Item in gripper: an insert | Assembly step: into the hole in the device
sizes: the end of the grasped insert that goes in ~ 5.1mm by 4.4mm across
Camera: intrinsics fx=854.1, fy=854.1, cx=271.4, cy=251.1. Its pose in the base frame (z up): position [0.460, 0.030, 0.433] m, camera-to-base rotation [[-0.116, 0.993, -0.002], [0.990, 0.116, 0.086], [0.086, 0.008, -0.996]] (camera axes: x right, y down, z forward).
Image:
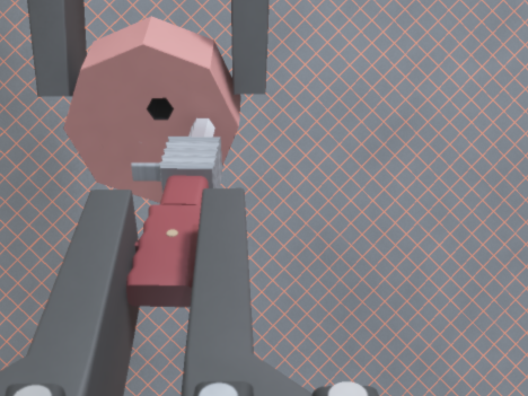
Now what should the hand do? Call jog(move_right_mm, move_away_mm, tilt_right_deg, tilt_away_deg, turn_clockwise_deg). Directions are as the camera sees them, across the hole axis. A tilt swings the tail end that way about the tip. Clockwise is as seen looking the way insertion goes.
jog(-9.6, -1.8, 3, -1, 0)
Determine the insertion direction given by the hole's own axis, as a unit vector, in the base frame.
[-0.56, 0.00, -0.83]
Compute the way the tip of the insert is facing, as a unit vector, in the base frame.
[-0.57, 0.05, -0.82]
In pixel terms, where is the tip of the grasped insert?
[203, 127]
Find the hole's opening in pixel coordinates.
[160, 109]
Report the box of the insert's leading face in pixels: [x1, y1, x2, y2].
[192, 117, 214, 136]
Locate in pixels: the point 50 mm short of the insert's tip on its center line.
[168, 264]
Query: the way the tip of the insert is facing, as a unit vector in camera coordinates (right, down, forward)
[0.05, -0.57, 0.82]
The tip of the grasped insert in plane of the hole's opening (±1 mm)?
Yes
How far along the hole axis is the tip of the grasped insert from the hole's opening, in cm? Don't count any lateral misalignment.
0.1 cm
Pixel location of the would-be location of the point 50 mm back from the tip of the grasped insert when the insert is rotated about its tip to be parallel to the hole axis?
[184, 262]
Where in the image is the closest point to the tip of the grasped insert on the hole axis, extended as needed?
[159, 110]
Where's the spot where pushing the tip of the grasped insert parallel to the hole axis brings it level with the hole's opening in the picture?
[203, 125]
